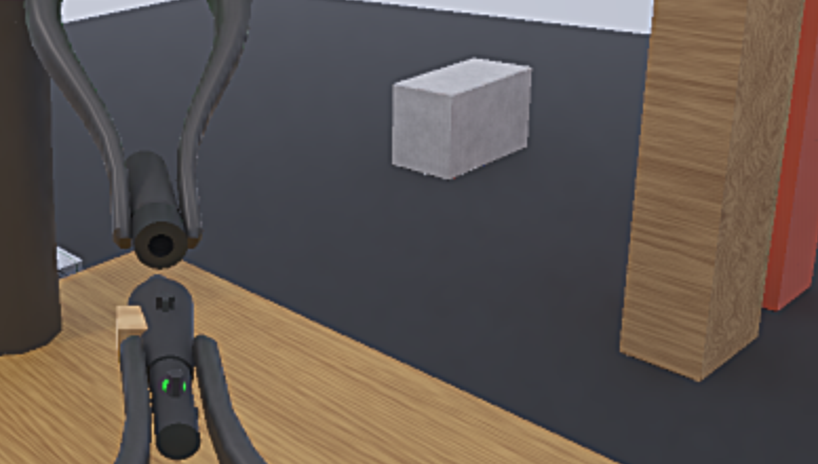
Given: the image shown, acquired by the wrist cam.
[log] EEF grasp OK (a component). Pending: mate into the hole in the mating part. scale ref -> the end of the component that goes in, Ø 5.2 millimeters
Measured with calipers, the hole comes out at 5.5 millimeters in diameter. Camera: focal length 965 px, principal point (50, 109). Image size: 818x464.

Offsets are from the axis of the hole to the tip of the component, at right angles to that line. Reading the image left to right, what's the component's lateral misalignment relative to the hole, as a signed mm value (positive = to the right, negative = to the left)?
-2.4 mm
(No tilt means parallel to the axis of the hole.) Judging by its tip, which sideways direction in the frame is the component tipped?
Right
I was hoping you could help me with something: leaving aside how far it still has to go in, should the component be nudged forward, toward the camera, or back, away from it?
forward
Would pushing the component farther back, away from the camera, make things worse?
Yes
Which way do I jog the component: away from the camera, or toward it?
toward
